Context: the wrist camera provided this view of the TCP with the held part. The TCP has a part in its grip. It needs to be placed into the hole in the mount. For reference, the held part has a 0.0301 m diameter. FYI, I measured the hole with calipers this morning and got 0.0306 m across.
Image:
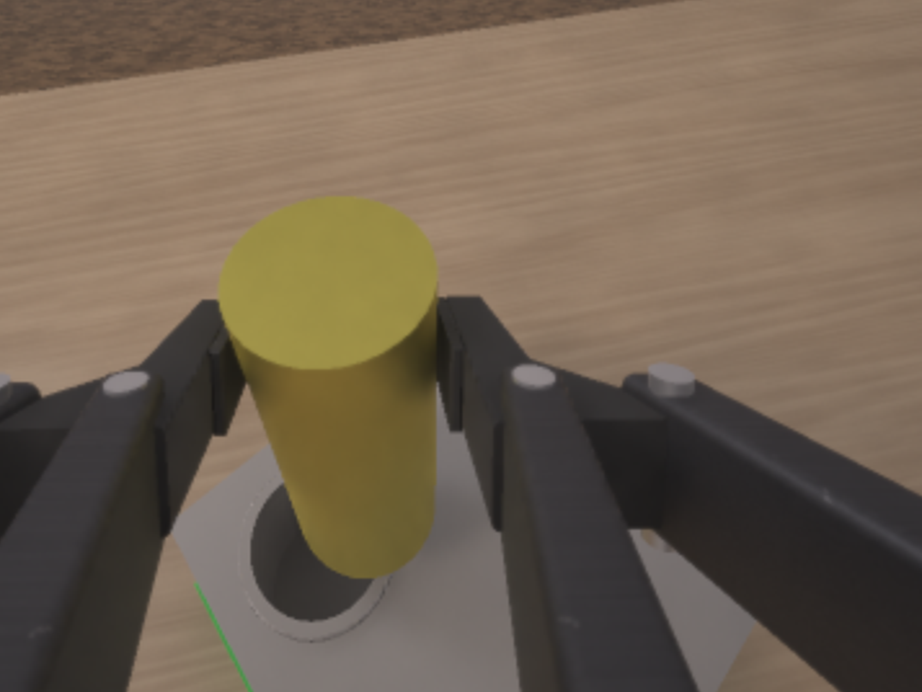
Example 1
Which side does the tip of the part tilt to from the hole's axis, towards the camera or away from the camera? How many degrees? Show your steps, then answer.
Tip at (366,497)
50 mm back along its center line: (345,373)
If it were straight, that would be at (348,378)
The difference has a component of 5.8 px away from the camera
At about 5.56 px/mm, that's 5.8 / 5.56 = 1.0 mm
Its back end leans asin(1.0 / 50) = 1° that way, so its tip points towards the camera
Answer: Towards, 1 degree

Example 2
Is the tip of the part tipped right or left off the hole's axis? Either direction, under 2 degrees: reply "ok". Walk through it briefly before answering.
Tip at (366,497)
50 mm back along its center line: (345,373)
If it were straight, that would be at (348,378)
The difference has a component of 1.3 px left
At about 6.1 px/mm, that's 1.3 / 6.1 = 0.2 mm
Its back end leans asin(0.2 / 50) = 0° that way
Answer: ok

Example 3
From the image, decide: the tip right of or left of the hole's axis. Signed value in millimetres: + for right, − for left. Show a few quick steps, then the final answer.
Tip at (366,497), hole at (316,538)
Gap along the axis ≈ 13.3 mm
Pushed straight in, it lands at (370,519)
Its miss has a component of 56.7 px right
Scale that way ≈ 4.42 px/mm
Offset = 56.7 / 4.42 = 12.8 mm
Answer: 12.8
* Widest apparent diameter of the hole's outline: 154 px
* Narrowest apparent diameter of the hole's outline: 131 px
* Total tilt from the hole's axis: 1 degree
